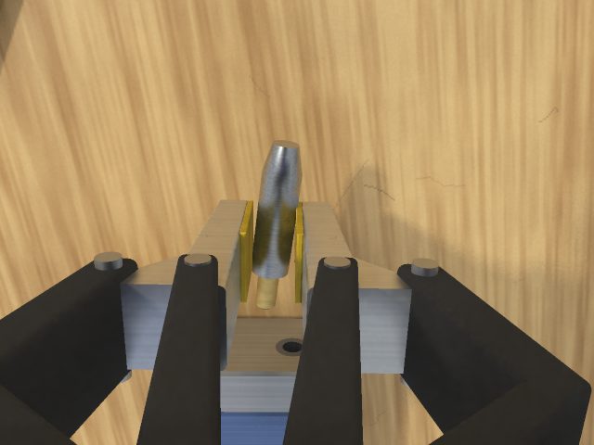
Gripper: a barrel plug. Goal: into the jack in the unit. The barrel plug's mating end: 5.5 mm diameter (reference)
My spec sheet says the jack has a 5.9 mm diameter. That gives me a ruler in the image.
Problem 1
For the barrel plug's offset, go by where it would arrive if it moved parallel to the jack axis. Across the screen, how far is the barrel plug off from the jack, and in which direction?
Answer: 7.7 mm to the left
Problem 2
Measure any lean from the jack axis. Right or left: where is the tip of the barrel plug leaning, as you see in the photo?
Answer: left
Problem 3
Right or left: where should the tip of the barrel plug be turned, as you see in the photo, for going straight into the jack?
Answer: right
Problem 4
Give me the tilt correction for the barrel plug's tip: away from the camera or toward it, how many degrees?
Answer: Toward the camera, 5°
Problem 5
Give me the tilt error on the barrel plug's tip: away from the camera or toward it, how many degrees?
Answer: Away from the camera, 5°
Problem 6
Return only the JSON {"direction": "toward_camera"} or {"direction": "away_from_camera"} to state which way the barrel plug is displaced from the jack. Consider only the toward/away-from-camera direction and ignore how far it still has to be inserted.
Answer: {"direction": "toward_camera"}
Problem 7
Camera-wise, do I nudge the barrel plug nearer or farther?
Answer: farther
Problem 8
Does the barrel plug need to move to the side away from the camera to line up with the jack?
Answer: Yes
